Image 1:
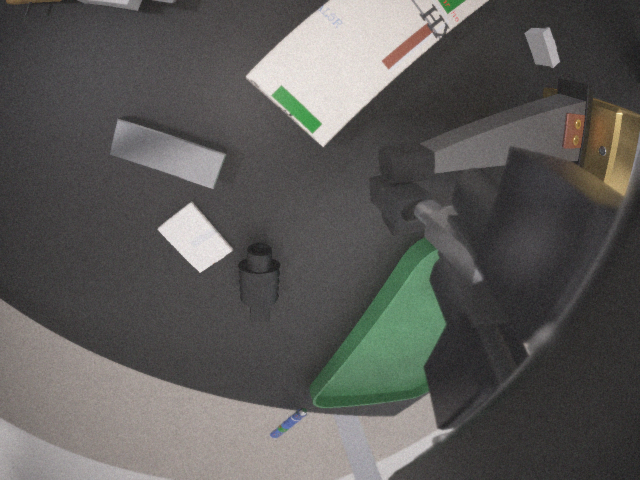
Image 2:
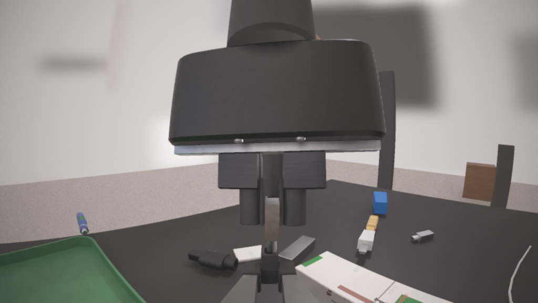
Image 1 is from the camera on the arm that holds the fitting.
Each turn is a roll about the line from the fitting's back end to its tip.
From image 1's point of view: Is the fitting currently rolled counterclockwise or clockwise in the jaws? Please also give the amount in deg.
counterclockwise, 9 deg

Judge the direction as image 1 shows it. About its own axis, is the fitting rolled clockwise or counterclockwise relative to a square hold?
counterclockwise
